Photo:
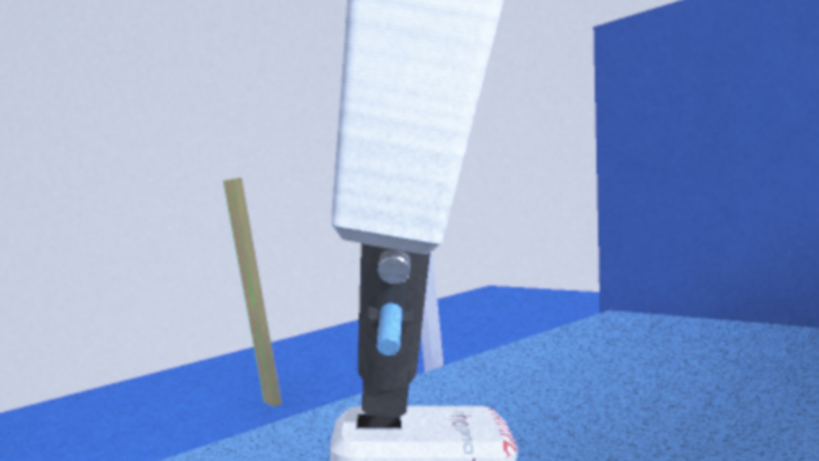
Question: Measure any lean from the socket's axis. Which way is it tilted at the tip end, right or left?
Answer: left

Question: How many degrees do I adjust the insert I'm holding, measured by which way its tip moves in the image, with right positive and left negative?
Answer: 3°

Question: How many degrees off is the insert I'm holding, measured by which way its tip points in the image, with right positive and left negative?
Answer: -3°

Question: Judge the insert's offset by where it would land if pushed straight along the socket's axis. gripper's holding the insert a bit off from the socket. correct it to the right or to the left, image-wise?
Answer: to the left

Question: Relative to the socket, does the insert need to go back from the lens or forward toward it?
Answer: Back from the lens, 1.2 mm.

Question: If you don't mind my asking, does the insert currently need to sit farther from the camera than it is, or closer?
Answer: farther

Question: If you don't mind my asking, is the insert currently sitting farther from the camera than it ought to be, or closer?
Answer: closer

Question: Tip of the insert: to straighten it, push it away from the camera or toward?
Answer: Toward

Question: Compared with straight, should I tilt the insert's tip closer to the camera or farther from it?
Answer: Closer to the camera.

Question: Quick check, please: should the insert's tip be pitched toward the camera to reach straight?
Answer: Yes
